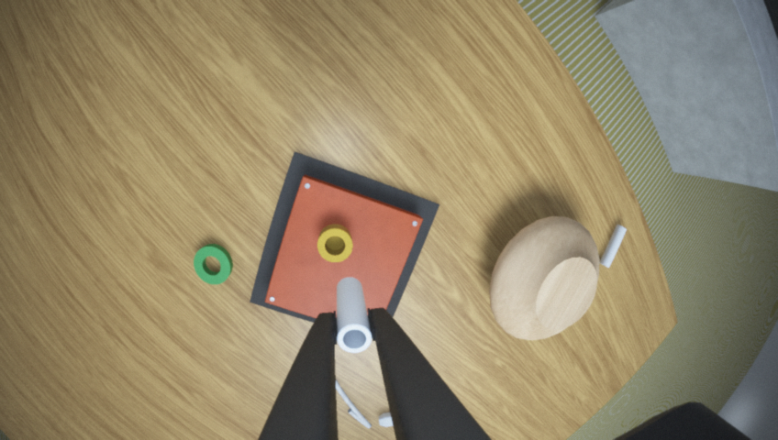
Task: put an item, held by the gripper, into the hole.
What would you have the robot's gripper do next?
Shift the item 7.7 mm to the left. Then guide it straight in.
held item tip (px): [349, 289]
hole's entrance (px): [335, 245]
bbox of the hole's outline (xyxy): [324, 235, 345, 255]
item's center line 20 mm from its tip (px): [351, 306]
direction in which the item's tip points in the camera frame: [-0.15, -0.21, 0.97]
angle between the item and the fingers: 3°
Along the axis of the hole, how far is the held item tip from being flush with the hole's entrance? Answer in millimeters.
Hard to tell at this size: roughly 63 to 89 mm. A closer look would settle it.
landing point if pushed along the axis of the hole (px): [345, 244]
